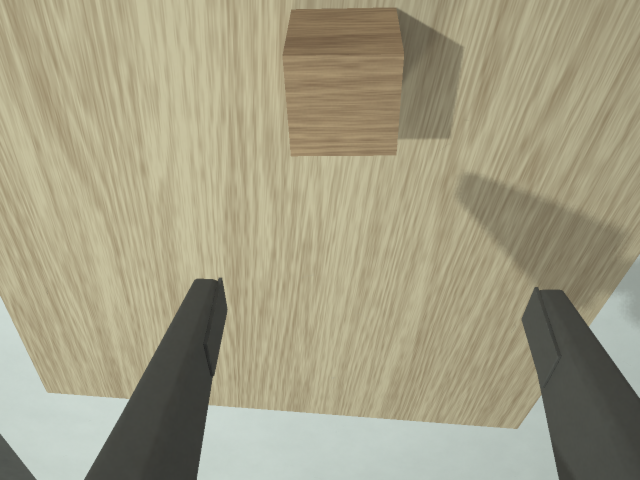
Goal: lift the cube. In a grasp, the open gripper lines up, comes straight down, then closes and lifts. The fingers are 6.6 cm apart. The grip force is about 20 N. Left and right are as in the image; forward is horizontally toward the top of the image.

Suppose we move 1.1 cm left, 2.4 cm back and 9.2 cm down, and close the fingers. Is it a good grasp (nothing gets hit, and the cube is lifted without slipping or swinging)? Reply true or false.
false
